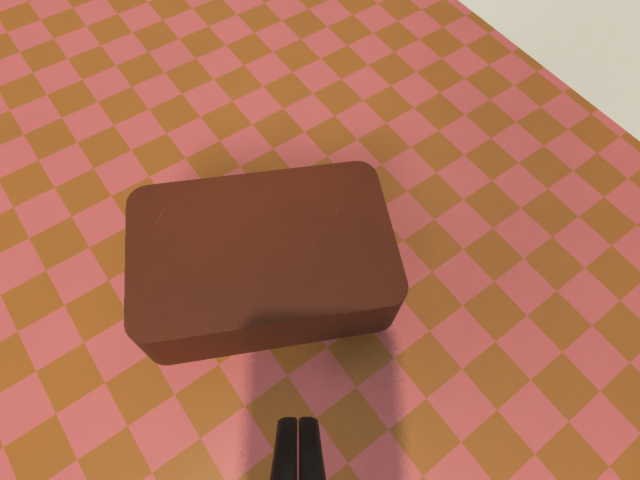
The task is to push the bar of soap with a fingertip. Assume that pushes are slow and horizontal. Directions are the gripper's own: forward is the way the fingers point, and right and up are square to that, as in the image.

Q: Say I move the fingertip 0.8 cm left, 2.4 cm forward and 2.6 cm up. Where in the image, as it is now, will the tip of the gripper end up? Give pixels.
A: [269, 291]

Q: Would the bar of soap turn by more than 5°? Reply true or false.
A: false

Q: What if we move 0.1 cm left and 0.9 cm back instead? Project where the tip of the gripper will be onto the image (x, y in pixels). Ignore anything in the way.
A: [292, 448]

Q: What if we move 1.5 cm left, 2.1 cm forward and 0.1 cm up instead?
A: [247, 379]
